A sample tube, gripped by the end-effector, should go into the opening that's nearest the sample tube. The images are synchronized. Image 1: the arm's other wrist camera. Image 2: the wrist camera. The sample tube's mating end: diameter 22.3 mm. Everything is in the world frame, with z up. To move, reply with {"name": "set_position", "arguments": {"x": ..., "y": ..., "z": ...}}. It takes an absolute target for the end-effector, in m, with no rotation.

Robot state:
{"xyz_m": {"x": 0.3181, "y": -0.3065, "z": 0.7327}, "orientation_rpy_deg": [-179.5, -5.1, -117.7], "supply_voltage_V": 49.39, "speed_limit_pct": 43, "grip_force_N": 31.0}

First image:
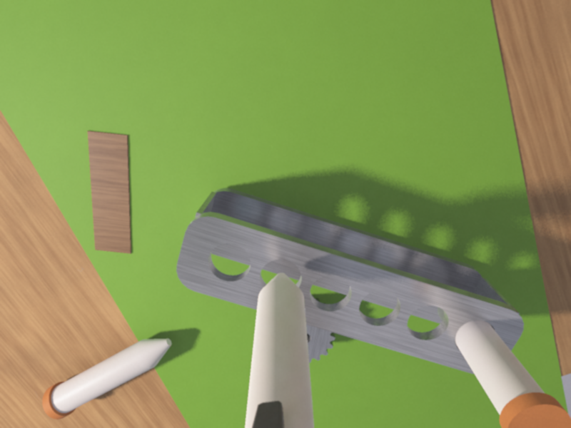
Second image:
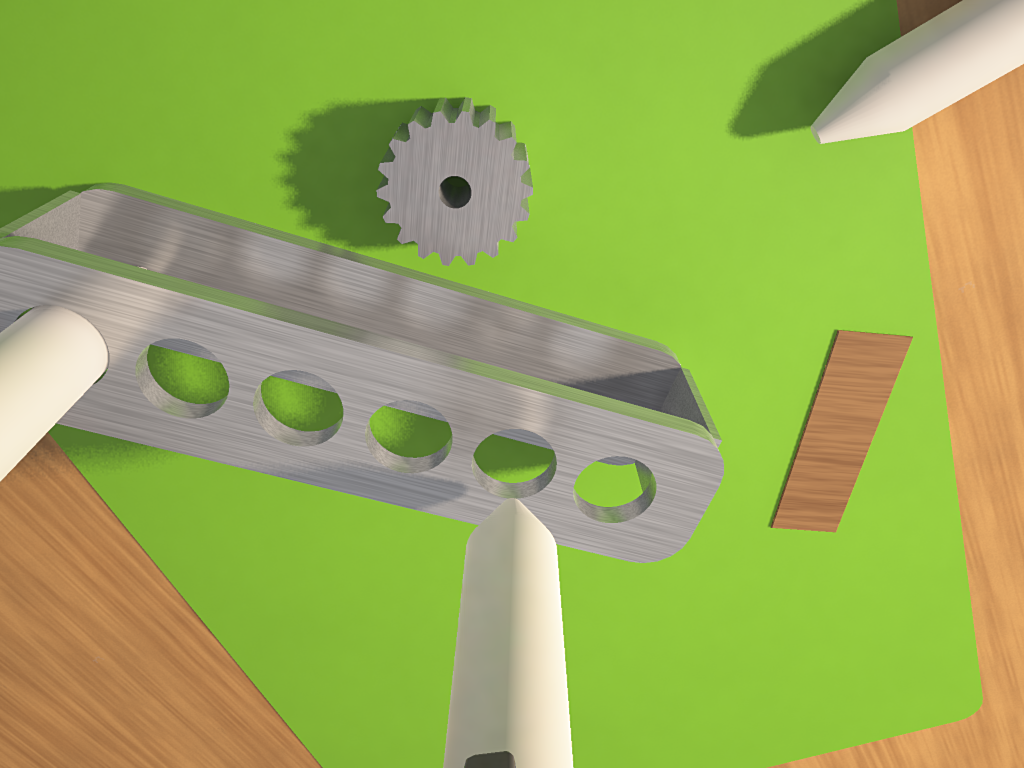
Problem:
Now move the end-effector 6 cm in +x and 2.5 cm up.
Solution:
{"name": "set_position", "arguments": {"x": 0.3781, "y": -0.3065, "z": 0.7577}}
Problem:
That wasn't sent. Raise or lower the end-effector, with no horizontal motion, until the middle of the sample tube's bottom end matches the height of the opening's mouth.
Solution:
{"name": "set_position", "arguments": {"x": 0.3181, "y": -0.3065, "z": 0.7223}}
